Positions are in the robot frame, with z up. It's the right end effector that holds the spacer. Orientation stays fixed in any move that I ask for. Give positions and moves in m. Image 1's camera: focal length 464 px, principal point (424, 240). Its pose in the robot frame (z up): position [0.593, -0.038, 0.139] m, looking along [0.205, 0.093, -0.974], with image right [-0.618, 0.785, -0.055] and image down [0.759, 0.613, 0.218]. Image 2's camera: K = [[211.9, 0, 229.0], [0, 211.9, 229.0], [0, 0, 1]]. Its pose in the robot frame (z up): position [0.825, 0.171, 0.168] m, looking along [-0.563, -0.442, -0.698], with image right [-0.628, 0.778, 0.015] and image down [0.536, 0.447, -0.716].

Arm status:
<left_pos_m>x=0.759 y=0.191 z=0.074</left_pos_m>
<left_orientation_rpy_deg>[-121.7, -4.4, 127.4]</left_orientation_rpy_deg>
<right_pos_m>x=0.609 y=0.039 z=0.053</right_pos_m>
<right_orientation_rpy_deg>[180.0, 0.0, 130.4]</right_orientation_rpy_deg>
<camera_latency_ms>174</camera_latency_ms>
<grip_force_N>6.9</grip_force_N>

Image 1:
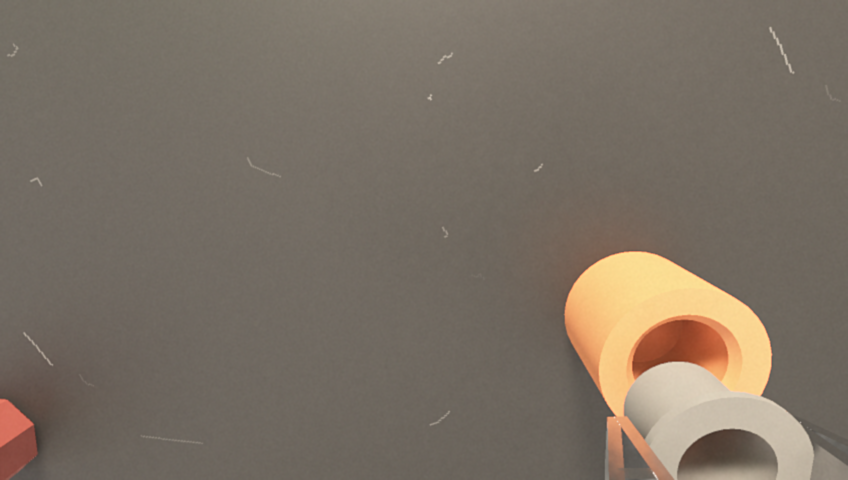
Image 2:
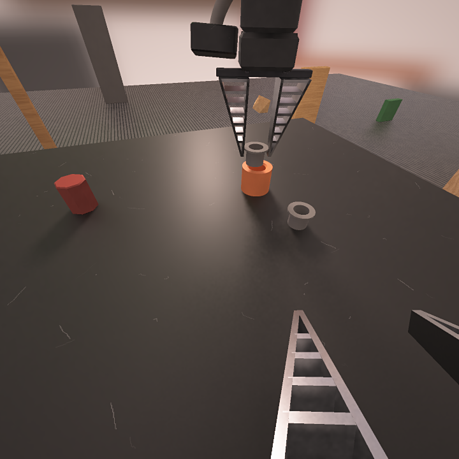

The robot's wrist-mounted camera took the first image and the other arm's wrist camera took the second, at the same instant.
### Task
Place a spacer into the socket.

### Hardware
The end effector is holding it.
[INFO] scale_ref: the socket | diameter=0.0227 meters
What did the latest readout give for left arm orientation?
[-121.7, -4.4, 127.4]
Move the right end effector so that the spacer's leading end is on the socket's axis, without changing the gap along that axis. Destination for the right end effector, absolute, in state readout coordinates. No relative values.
x=0.601 y=0.039 z=0.053
